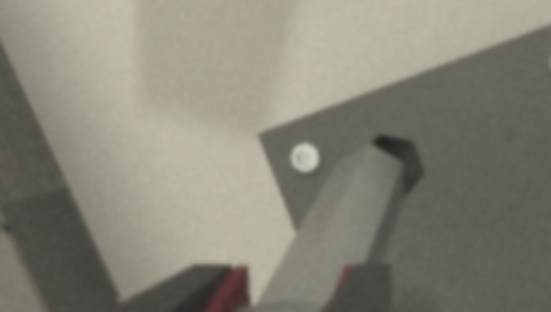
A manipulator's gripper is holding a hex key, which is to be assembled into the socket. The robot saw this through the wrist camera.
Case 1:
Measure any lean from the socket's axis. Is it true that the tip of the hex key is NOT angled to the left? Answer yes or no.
no
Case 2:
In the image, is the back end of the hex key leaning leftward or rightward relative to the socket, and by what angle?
Rightward, 3°
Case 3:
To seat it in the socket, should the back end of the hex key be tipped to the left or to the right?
left
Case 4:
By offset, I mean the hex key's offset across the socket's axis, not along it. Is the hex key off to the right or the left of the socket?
It's off to the right.
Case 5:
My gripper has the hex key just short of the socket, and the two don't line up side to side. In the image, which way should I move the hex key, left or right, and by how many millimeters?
Left, 1.0 mm
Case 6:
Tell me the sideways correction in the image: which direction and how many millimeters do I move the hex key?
Left, 1.0 mm
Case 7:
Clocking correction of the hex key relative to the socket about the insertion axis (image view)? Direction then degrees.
CCW 20 deg
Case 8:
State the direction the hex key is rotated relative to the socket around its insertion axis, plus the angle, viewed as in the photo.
clockwise, 20°
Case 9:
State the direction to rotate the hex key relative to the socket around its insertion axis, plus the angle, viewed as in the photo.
counterclockwise, 20°
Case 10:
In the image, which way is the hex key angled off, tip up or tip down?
Tip up
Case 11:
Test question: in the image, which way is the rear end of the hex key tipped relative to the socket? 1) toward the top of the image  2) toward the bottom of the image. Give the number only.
2
